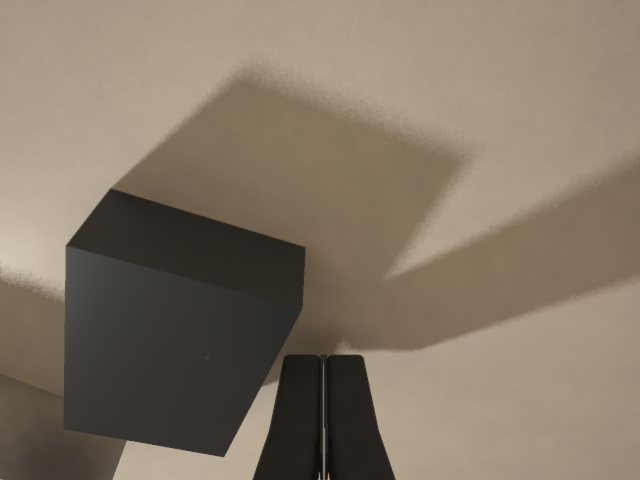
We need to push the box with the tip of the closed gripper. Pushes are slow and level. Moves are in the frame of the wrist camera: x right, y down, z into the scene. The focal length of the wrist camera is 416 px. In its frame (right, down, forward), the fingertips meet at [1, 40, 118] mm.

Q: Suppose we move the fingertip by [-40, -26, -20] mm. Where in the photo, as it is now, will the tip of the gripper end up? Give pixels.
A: [153, 297]

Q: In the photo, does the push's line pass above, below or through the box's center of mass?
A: Above it

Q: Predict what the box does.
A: It slides, and turns counterclockwise by about 30° (seen from above).

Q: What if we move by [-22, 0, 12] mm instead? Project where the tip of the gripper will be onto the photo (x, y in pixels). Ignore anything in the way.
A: [252, 367]

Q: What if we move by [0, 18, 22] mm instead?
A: [323, 410]
